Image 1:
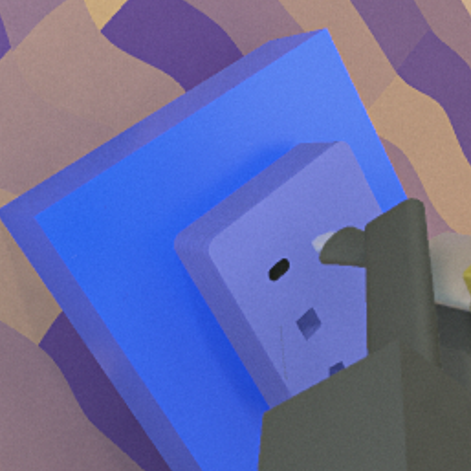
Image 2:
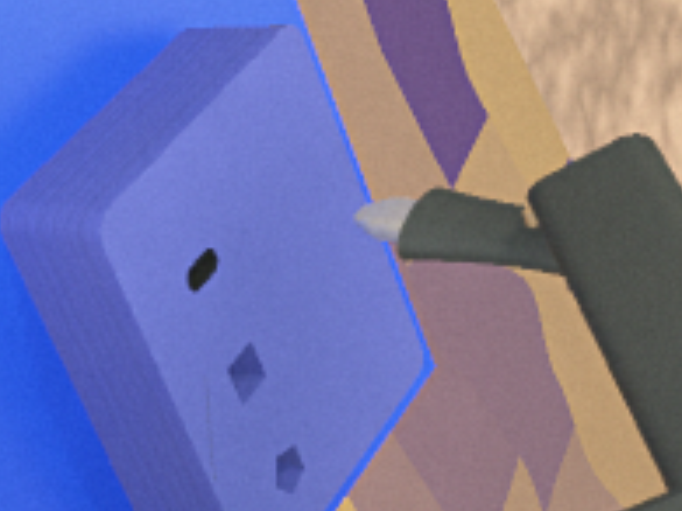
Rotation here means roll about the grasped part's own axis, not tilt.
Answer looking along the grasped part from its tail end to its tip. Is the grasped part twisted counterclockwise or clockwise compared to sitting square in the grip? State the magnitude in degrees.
23 degrees clockwise
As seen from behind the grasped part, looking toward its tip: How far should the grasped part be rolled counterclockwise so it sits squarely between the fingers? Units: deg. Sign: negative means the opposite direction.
23
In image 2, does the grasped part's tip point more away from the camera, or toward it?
away
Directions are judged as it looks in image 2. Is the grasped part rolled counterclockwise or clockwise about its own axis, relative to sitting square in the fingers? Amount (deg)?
23 degrees clockwise
